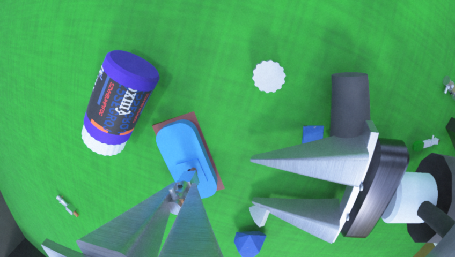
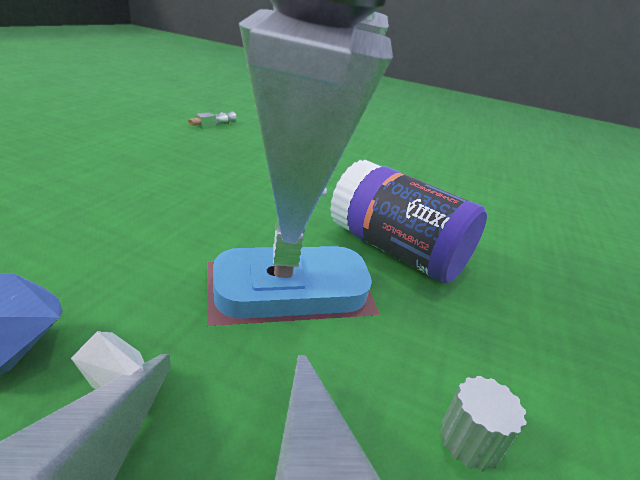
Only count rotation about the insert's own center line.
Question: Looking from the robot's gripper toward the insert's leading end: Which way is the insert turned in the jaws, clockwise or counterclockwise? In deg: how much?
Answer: counterclockwise, 11 deg
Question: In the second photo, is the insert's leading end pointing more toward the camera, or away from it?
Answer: away
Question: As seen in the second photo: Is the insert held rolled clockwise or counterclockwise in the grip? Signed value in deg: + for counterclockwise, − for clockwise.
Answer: 11
